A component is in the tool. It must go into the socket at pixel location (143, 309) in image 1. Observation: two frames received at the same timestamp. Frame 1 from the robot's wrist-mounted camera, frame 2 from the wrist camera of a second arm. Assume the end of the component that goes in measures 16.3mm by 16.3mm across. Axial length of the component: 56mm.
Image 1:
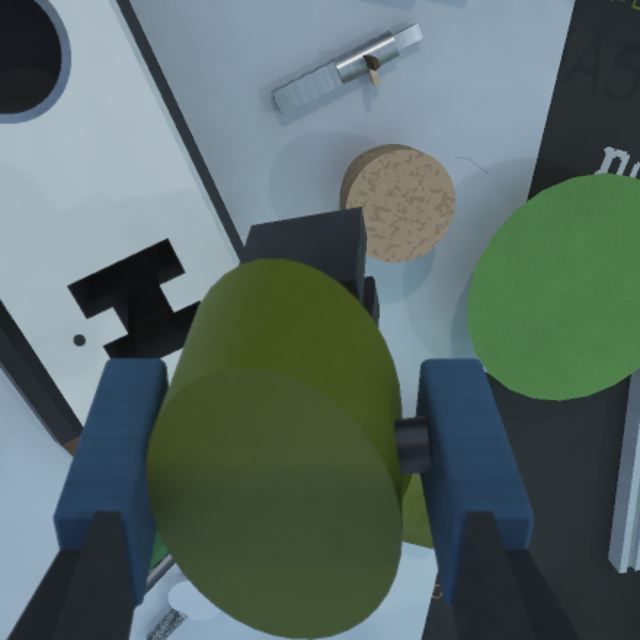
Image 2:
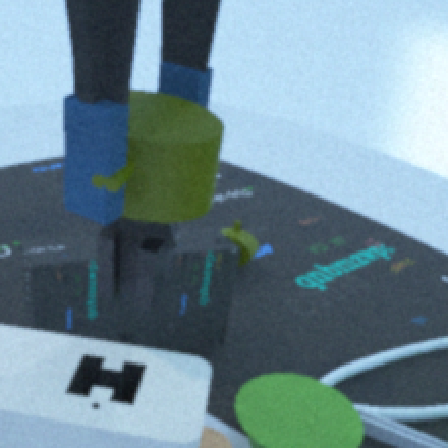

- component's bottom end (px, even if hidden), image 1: (317, 264)
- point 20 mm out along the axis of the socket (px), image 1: (145, 358)
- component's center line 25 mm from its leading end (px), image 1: (302, 353)
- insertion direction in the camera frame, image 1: [-0.16, -0.48, 0.86]
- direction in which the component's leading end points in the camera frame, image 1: [0.10, -0.61, 0.79]
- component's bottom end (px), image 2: (134, 287)
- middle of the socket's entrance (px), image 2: (107, 378)
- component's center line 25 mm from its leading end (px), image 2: (138, 219)
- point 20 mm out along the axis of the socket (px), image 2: (109, 312)
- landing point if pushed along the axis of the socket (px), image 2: (132, 323)
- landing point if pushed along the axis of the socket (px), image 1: (303, 240)
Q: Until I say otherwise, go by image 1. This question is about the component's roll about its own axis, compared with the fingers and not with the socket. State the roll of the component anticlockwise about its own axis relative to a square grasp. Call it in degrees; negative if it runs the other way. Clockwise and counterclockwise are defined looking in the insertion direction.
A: 12
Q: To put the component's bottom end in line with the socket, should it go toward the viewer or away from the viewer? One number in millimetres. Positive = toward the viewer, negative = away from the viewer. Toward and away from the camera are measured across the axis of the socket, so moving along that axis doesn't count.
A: -4
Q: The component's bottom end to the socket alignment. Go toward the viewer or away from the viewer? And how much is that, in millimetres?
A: 4 mm away
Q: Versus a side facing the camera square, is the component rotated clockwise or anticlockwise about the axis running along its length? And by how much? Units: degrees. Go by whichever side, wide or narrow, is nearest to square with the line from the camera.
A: 20 deg anticlockwise
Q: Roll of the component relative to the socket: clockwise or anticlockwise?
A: clockwise
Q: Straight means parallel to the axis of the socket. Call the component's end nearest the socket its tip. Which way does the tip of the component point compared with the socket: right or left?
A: Right
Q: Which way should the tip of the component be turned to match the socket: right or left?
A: Left
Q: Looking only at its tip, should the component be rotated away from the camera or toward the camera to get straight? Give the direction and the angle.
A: Away from the camera, 5°
